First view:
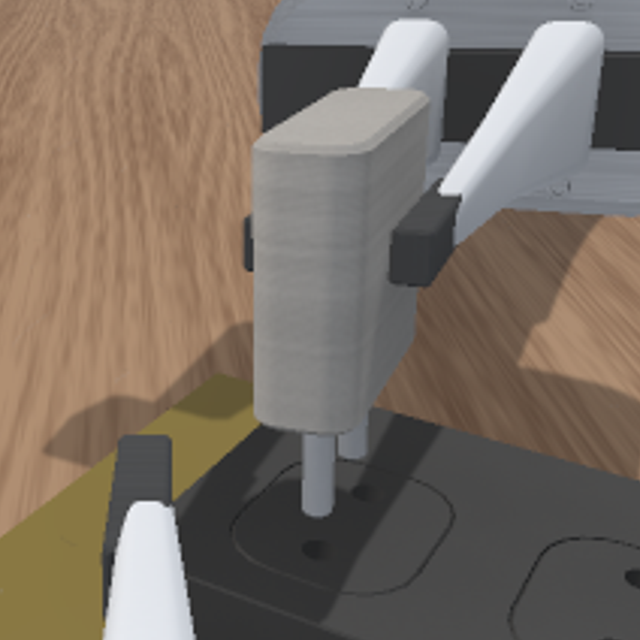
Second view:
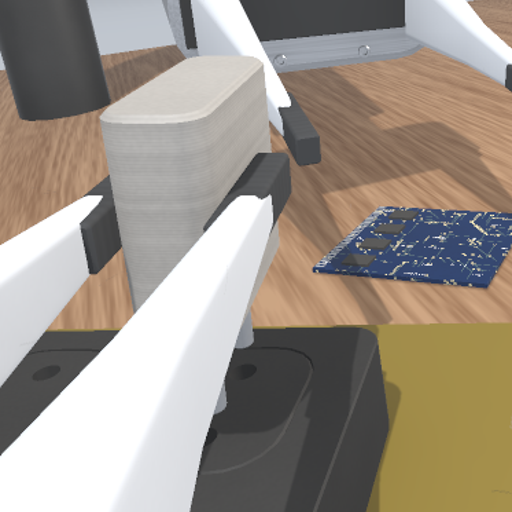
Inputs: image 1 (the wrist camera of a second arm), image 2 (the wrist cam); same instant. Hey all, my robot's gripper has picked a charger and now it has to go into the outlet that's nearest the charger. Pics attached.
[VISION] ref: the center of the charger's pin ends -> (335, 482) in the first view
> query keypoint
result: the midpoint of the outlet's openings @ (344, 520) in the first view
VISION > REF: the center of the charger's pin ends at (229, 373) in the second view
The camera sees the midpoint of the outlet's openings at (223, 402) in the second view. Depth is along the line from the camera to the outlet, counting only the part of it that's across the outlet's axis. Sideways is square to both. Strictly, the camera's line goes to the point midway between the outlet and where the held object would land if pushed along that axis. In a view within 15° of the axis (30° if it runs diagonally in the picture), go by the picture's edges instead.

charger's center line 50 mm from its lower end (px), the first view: (347, 143)
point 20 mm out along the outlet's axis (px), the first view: (361, 403)
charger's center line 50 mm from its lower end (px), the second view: (195, 104)
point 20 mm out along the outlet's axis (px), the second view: (201, 307)
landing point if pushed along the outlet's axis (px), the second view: (235, 402)
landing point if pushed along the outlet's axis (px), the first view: (330, 516)

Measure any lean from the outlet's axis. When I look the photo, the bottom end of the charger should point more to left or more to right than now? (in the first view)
left

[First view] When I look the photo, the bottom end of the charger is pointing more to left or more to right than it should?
right

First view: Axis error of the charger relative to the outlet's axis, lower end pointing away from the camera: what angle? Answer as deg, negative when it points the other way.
-2

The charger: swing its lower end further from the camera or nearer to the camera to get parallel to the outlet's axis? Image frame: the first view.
further

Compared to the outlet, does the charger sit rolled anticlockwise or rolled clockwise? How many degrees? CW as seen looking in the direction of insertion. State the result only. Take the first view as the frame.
anticlockwise, 7 degrees

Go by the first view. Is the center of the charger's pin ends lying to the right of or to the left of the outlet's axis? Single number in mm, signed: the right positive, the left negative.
-2.2
